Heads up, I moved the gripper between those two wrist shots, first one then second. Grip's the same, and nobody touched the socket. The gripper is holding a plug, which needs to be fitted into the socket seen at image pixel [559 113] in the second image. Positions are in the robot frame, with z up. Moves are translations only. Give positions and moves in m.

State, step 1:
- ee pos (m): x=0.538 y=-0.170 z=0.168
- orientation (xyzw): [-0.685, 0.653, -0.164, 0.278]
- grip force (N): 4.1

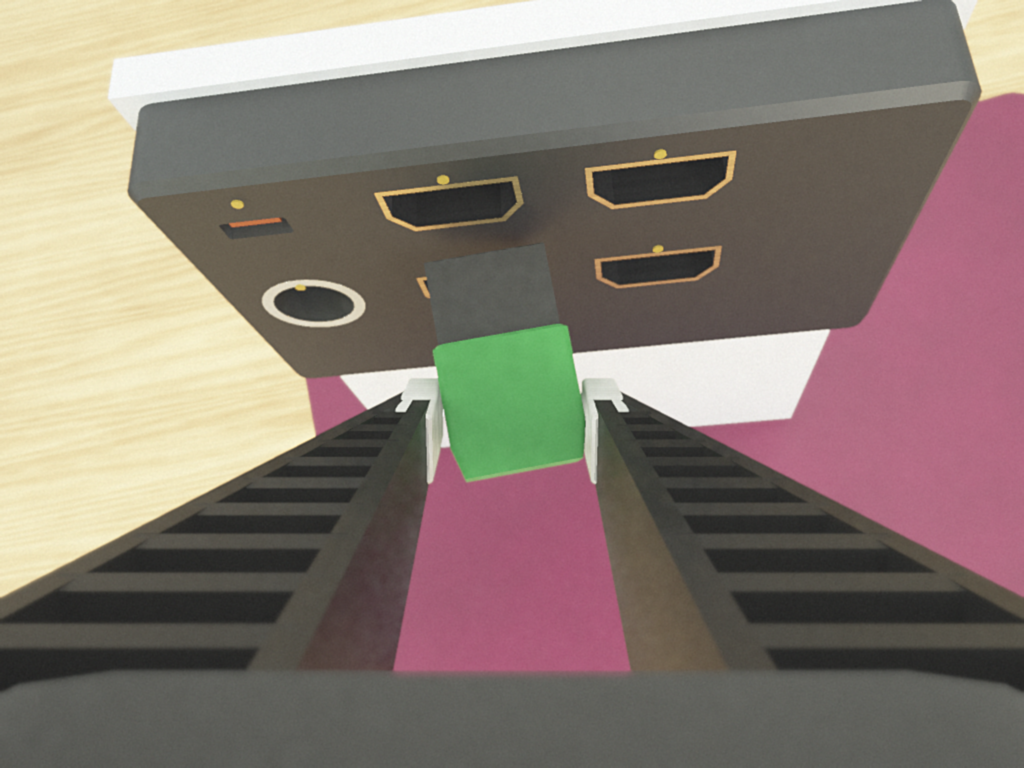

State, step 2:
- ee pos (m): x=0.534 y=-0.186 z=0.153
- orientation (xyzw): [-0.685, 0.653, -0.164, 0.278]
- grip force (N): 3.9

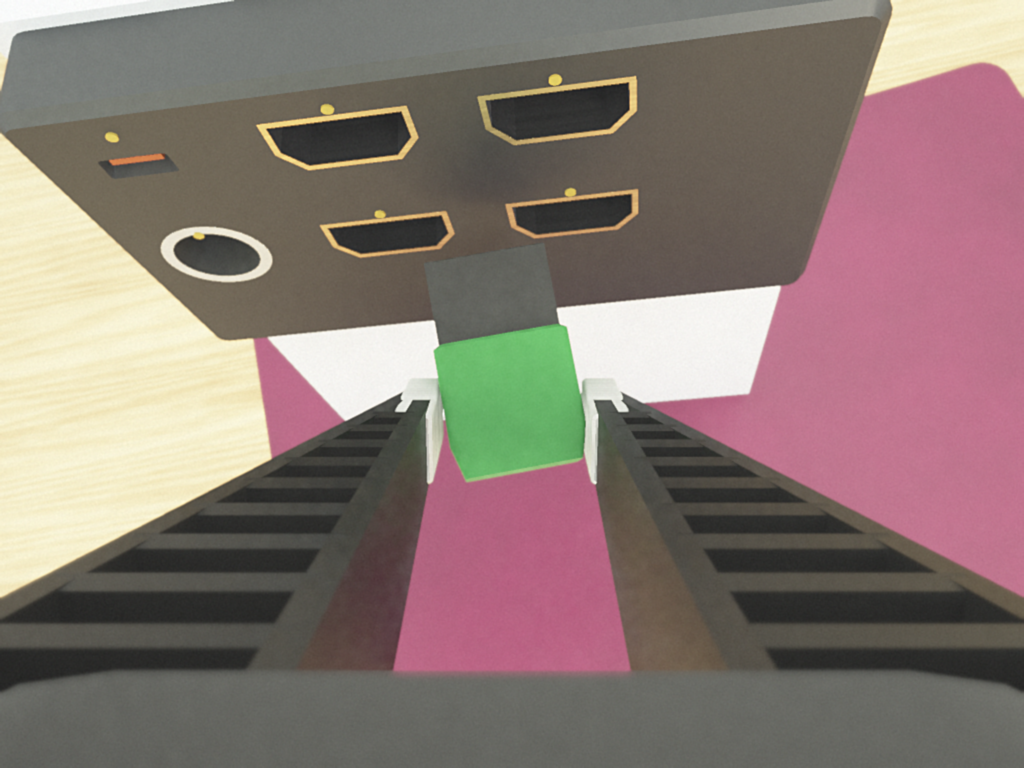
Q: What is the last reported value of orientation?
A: [-0.685, 0.653, -0.164, 0.278]
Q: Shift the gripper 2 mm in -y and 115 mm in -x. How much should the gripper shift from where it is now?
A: x=-0.115 y=-0.002 z=0.000
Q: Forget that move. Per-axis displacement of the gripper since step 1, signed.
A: x=-0.004 y=-0.016 z=-0.015
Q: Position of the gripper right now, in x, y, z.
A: x=0.534 y=-0.186 z=0.153
